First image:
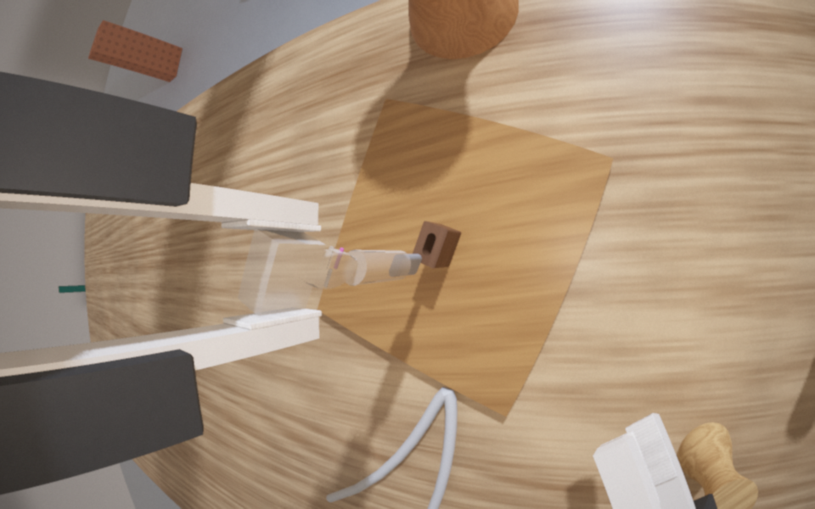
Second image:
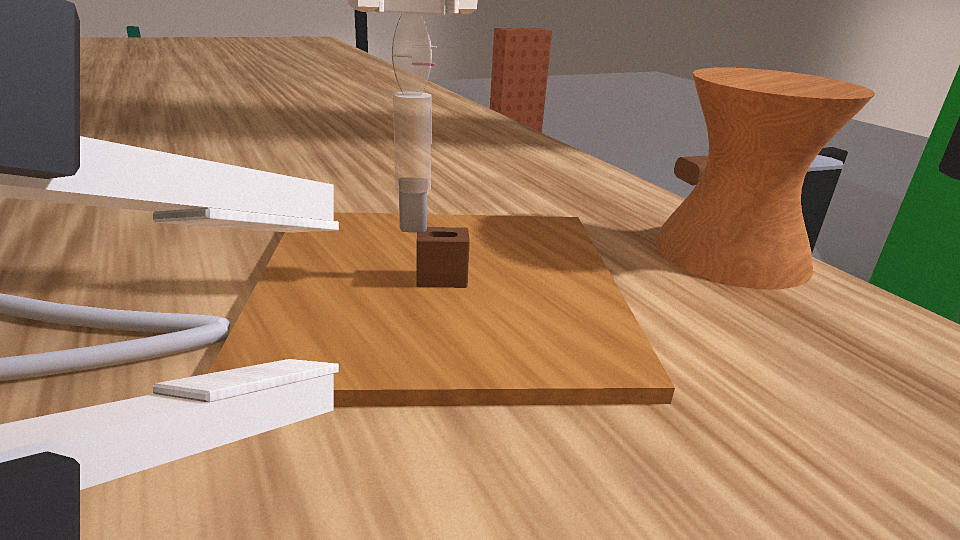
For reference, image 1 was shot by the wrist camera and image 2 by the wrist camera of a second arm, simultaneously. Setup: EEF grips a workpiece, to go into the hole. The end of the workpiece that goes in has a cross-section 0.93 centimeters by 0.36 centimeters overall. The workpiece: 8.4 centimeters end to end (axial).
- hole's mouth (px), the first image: (429, 244)
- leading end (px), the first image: (416, 264)
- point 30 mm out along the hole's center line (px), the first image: (393, 242)
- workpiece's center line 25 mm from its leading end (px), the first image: (385, 266)
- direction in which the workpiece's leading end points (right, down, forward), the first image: [0.47, 0.00, 0.88]
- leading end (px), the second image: (413, 230)
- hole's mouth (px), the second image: (443, 234)
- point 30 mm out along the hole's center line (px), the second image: (445, 147)
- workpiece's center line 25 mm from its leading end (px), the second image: (412, 159)
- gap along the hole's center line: 0.2 mm
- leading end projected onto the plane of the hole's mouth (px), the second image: (413, 230)
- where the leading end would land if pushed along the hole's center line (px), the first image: (416, 264)

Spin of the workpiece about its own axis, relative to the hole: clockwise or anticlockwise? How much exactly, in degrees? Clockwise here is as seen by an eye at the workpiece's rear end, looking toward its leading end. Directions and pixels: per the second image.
2° clockwise

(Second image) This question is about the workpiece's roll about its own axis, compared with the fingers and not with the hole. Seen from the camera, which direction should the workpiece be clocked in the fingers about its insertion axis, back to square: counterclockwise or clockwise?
counterclockwise

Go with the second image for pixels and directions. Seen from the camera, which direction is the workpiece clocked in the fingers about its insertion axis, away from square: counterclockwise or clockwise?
clockwise

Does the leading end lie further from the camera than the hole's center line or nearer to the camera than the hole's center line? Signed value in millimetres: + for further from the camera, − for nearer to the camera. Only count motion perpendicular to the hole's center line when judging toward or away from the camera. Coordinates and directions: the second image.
2.4

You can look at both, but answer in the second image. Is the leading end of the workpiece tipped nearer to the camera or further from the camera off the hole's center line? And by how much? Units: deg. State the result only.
0°
